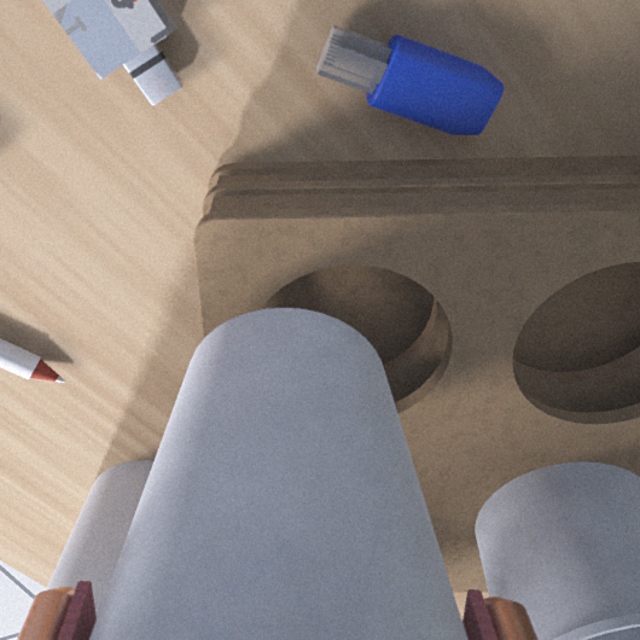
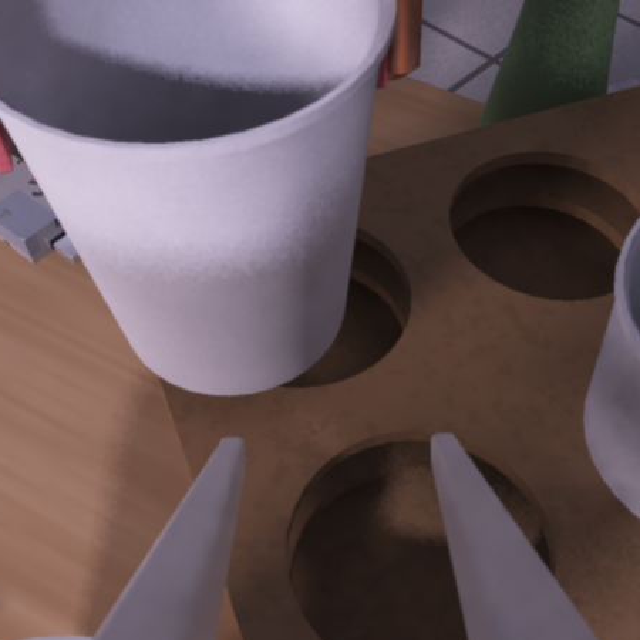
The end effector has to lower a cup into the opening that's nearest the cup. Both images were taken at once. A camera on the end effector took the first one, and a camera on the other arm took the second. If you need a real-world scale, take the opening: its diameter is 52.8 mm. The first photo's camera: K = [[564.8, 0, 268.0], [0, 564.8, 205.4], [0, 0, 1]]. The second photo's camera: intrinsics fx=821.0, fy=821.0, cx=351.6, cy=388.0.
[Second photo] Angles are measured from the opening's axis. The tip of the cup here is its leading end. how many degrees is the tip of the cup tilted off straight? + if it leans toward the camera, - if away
-2°
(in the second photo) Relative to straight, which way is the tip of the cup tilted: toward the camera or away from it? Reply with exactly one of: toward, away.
away
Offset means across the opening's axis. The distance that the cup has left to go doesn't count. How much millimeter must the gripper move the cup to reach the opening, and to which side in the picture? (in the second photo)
15.2 mm to the right
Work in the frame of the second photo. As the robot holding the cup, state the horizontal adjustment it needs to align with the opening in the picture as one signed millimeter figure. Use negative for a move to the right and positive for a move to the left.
-15.2 mm
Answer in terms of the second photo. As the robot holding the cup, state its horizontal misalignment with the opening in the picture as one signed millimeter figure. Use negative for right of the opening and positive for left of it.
+15.2 mm
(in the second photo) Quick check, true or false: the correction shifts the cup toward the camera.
False
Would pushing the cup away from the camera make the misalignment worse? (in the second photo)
No
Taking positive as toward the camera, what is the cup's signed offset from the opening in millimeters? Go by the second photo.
+7.2 mm
